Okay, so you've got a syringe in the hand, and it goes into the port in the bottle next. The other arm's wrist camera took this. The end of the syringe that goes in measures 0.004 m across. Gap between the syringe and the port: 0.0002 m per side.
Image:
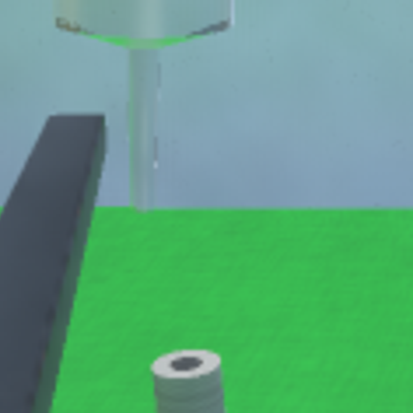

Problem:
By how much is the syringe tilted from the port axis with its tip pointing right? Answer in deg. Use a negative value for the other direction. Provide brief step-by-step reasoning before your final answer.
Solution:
Tip at [142, 209]
20 mm back along its center line: [143, 53]
If it were straight, that would be at [127, 55]
The difference has a component of 16.3 px right
At about 8.15 px/mm, that's 16.3 / 8.15 = 2.0 mm
Its top leans asin(2.0 / 20) = 6° that way, so its tip points left
Answer: -6
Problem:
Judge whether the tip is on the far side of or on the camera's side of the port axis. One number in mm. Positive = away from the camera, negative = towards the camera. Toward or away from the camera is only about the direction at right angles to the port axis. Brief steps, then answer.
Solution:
Tip at [142, 209], port at [186, 363]
Gap along the axis ≈ 20.6 mm
Pushed straight in, it lands at [158, 361]
Its miss has a component of 5.9 px away from the camera
Scale that way ≈ 3.07 px/mm
Offset = 5.9 / 3.07 = 1.9 mm
Answer: 1.9
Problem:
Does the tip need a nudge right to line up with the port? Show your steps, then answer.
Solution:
Tip at [142, 209], port at [186, 363]
Gap along the axis ≈ 20.6 mm
Pushed straight in, it lands at [158, 361]
Its miss has a component of 27.7 px left
Scale that way ≈ 7.82 px/mm
Offset = 27.7 / 7.82 = 3.5 mm
Answer: yes
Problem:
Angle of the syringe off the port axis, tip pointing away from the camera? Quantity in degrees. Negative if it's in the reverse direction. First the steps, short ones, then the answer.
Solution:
Tip at [142, 209]
20 mm back along its center line: [143, 53]
If it were straight, that would be at [127, 55]
The difference has a component of 1.4 px away from the camera
At about 1.76 px/mm, that's 1.4 / 1.76 = 0.8 mm
Its top leans asin(0.8 / 20) = 2° that way, so its tip points towards the camera
Answer: -2
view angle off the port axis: 67°
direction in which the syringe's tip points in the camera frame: [-0.02, 0.98, 0.20]
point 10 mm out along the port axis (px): [179, 290]
